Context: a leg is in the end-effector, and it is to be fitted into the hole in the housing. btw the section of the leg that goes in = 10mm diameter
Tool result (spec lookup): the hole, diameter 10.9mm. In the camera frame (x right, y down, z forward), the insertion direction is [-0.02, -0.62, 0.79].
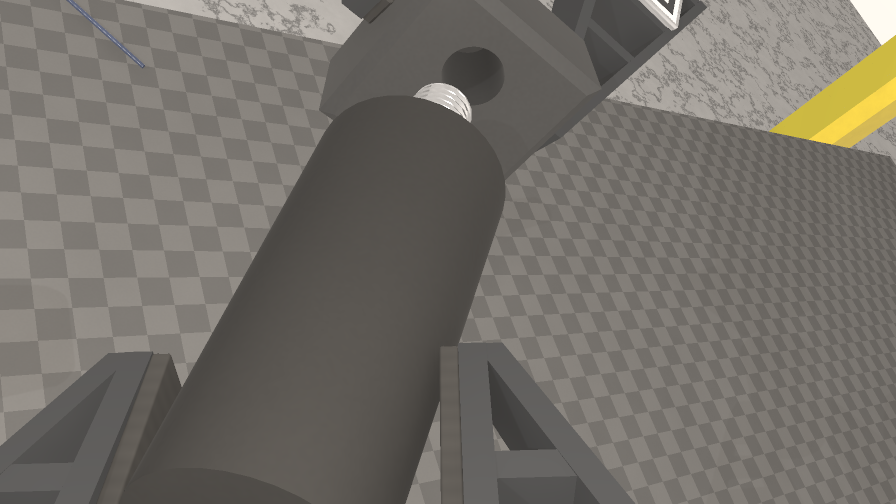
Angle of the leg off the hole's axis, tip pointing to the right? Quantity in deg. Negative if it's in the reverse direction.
12

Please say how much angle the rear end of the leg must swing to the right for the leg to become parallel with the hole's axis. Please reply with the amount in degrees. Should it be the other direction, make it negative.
12

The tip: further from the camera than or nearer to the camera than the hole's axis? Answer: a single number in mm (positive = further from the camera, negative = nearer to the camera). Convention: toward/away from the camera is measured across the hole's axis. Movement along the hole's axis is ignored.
-0.5

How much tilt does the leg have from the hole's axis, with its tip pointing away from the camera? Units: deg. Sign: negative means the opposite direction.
1

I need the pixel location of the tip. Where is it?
(441, 110)

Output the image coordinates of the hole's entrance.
(472, 76)

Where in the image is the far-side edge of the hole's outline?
(474, 105)

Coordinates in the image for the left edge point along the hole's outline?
(441, 78)

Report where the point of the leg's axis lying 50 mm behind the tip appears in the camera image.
(348, 321)

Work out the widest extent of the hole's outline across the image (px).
64 px

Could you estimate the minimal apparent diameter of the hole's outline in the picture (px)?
58 px

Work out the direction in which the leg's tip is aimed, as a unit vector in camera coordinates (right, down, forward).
[0.19, -0.60, 0.77]

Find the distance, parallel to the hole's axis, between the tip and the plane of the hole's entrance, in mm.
12.1 mm

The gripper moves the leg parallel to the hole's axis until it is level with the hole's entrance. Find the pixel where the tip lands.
(441, 76)
